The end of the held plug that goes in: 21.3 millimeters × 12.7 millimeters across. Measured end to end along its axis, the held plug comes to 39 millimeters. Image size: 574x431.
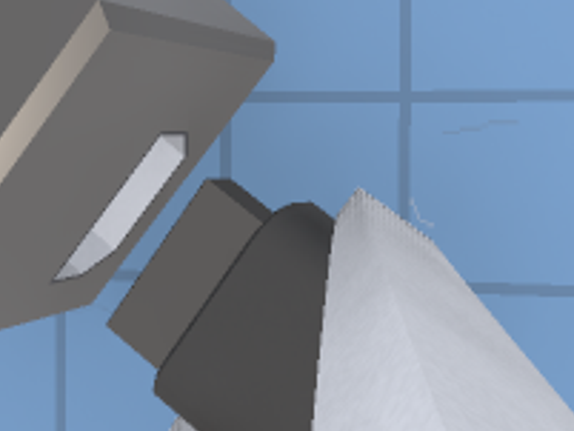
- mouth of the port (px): (128, 206)
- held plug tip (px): (176, 249)
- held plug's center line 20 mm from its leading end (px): (304, 354)
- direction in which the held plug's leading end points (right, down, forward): [-0.76, -0.60, 0.25]
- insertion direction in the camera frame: [-0.75, -0.63, 0.19]
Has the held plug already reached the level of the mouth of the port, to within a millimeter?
no
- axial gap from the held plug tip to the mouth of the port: 8.0 mm
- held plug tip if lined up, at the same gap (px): (176, 248)
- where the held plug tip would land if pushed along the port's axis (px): (128, 207)
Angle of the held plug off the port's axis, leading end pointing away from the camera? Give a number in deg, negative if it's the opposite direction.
4
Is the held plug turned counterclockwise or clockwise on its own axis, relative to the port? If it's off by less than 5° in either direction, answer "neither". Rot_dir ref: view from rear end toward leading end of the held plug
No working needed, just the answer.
neither
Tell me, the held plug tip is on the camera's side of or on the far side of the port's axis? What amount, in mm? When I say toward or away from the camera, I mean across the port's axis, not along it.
far side, 0.1 mm
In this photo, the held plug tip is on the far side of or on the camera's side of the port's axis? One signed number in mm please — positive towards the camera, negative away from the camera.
-0.1
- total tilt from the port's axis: 4°
